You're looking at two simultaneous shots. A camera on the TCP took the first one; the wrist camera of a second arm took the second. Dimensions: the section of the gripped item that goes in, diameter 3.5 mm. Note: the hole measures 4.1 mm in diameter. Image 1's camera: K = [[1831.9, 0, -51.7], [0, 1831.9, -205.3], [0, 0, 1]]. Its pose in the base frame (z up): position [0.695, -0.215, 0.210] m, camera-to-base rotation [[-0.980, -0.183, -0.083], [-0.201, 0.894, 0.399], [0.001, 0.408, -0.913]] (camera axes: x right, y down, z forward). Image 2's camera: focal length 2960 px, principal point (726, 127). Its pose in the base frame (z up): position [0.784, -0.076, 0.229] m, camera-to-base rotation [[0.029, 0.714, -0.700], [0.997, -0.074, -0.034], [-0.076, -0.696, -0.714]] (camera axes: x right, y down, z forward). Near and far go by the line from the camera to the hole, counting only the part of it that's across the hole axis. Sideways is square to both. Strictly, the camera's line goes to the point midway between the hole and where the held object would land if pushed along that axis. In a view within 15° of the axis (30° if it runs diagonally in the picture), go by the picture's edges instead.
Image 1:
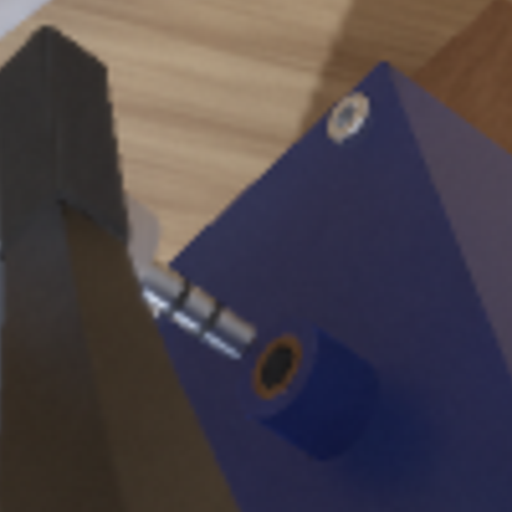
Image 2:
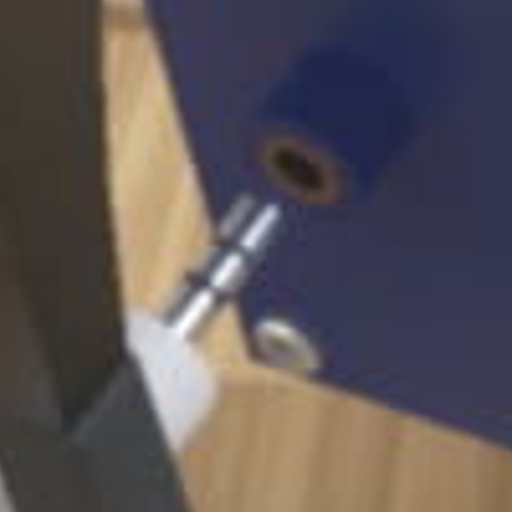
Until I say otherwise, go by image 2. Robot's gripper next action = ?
It's lined up and straight, so slide it straight in.
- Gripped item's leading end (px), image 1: (243, 343)
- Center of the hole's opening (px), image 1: (277, 366)
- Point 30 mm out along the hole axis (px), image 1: (13, 187)
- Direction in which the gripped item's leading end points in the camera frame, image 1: [0.78, 0.58, 0.26]
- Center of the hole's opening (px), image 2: (299, 170)
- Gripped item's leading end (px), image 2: (266, 210)
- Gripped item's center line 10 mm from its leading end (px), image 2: (185, 315)
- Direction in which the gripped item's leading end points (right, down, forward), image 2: [0.43, -0.67, 0.60]
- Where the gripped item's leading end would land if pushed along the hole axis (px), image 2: (298, 169)
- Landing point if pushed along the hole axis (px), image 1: (278, 366)
